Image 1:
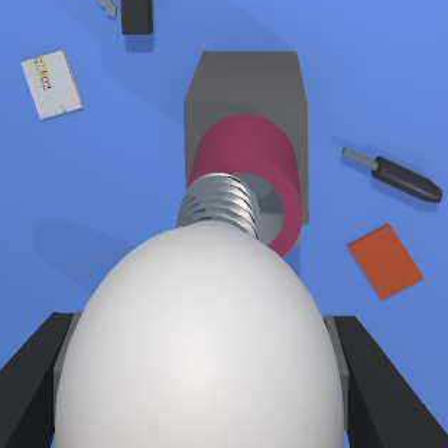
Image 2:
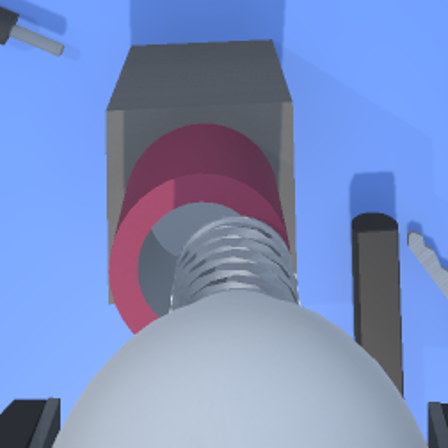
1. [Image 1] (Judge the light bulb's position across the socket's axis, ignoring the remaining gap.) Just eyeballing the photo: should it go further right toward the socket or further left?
It should go further right.
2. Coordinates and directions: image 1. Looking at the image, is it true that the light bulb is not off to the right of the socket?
Yes
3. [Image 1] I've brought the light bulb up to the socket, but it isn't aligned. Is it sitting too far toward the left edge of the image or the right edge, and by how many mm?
The left edge, 7 mm
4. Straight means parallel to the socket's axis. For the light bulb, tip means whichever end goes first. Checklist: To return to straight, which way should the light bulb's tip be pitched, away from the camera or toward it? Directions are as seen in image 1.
The tip should be pitched 2° toward the camera.
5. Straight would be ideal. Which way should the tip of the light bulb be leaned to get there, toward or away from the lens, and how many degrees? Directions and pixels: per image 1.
Toward the lens, 2°
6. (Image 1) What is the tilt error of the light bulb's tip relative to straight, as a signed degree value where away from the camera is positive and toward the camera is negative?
+2°
